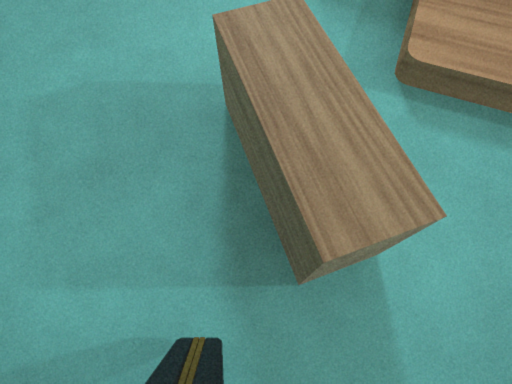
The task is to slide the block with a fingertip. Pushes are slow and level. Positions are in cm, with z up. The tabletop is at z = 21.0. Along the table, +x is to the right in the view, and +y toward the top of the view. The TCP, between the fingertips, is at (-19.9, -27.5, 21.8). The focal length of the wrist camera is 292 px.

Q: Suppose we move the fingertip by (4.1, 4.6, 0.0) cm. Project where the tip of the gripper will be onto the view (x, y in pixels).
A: (320, 201)

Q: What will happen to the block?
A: It slides, and turns counterclockwise by about 25° (seen from above).
